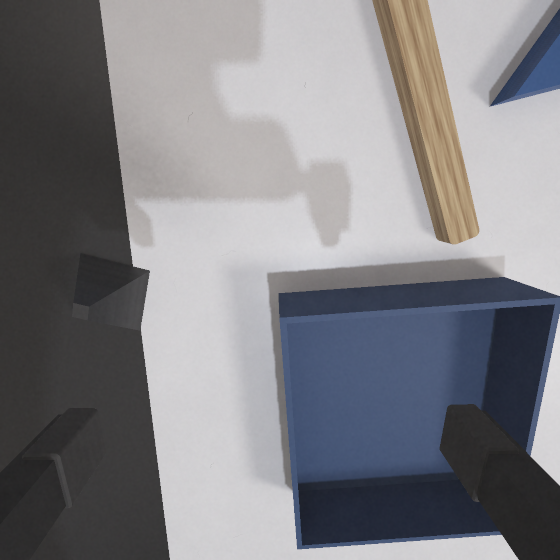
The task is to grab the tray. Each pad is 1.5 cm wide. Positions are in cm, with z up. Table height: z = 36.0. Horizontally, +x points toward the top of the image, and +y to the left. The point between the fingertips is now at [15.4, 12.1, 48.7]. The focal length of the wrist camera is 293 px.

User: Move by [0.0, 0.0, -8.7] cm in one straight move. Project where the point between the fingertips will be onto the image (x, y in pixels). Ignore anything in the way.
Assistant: [274, 318]

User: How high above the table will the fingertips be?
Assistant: 4.0 cm

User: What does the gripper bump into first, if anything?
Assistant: The tray

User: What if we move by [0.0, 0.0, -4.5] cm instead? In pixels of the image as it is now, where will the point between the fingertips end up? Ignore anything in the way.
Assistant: [274, 354]

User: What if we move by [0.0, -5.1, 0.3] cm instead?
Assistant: [441, 434]

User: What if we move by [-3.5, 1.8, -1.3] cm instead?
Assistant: [228, 480]

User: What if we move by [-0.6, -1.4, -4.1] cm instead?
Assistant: [305, 371]

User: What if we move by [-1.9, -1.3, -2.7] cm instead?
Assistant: [305, 416]

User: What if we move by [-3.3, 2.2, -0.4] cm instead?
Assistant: [212, 498]

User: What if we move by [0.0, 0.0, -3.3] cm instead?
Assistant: [274, 369]
